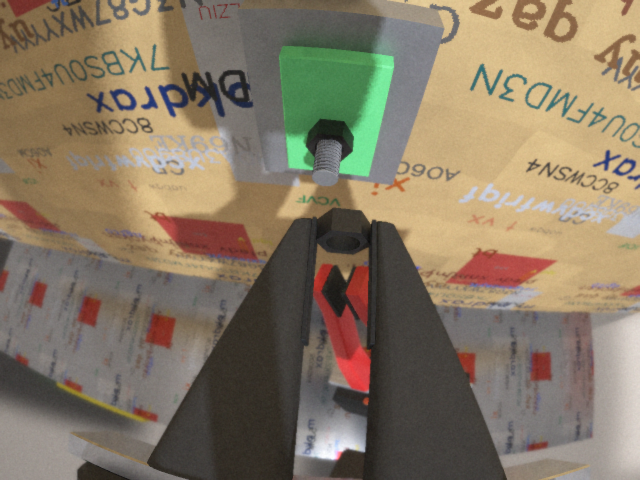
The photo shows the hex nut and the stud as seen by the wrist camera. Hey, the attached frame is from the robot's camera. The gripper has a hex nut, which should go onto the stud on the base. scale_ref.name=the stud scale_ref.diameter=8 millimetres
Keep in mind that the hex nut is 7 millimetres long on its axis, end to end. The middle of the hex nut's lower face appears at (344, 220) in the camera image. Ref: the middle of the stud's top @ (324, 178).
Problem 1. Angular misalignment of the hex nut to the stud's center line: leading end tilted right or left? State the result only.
Left
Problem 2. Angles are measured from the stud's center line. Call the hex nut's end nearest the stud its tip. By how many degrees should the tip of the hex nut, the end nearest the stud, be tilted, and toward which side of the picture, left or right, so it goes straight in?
3° to the right
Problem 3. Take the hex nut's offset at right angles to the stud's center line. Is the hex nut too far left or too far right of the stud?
right
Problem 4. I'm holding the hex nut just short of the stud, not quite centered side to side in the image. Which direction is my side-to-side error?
Rightward.
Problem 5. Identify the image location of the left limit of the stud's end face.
(311, 177)
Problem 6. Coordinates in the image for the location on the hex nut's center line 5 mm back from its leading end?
(343, 237)
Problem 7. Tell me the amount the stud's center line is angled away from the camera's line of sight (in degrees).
54 degrees
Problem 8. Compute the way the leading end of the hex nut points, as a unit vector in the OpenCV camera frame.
[0.07, -0.89, 0.46]
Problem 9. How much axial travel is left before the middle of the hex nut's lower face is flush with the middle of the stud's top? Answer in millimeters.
12.9 mm
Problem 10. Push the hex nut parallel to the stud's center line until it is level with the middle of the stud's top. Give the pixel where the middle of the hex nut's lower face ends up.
(347, 182)
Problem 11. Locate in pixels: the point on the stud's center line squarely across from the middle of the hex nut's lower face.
(319, 217)
